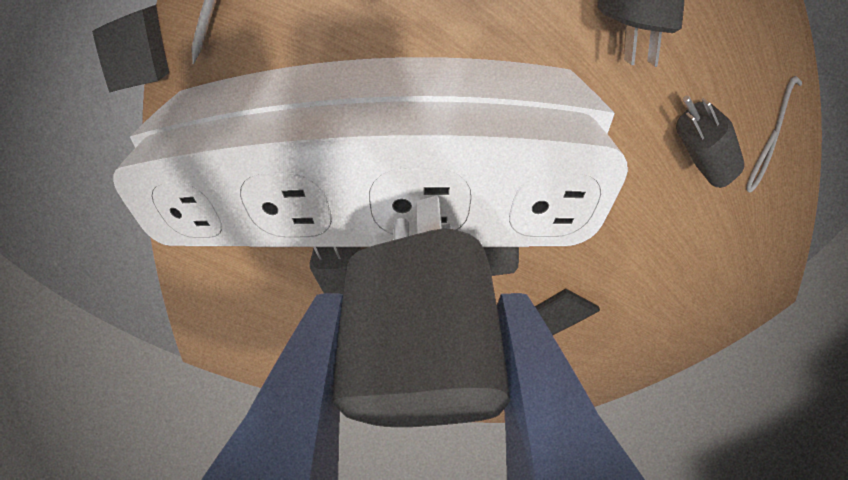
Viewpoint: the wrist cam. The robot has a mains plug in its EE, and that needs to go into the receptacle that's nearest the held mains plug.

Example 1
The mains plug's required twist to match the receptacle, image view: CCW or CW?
CW

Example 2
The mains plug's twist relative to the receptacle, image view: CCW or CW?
CCW

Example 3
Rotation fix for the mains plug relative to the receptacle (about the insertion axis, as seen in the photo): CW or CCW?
CW
